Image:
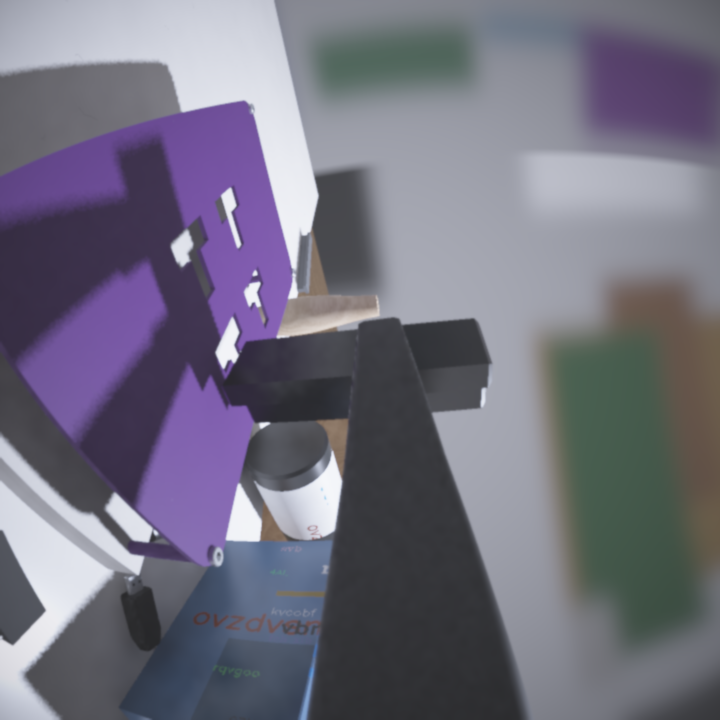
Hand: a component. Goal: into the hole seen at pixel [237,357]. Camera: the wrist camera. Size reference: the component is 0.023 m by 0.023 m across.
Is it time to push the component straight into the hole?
Not yet. Swing the component's back end 3 degrees away from the camera, pivoting on its leading end. Twist it 4 degrees counterclockwise, as seen from its back end. Shift the component 11.5 mm up in the image and 14.6 mm away from the camera. Then push it straight in.
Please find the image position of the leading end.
[243, 390]
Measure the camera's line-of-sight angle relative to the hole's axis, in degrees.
66 degrees
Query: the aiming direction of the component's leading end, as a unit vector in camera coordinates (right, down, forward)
[-0.98, 0.09, 0.15]
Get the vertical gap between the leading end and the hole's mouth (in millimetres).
7.2 mm
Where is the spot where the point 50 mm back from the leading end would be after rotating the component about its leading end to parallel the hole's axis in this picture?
[399, 374]
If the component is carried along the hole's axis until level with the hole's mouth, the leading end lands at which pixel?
[223, 392]
